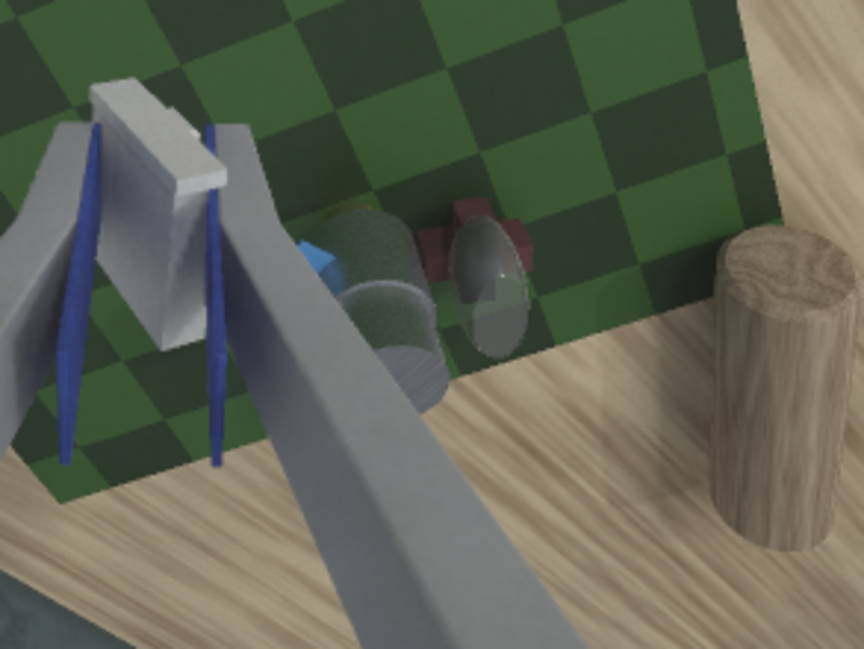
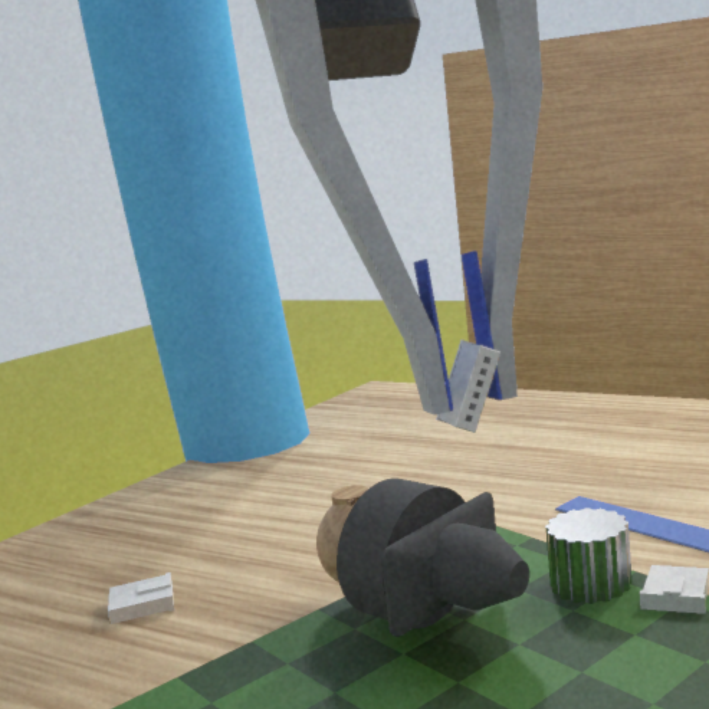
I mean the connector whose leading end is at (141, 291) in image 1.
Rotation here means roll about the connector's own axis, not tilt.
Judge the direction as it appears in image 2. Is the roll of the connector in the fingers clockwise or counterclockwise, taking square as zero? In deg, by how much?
28° clockwise
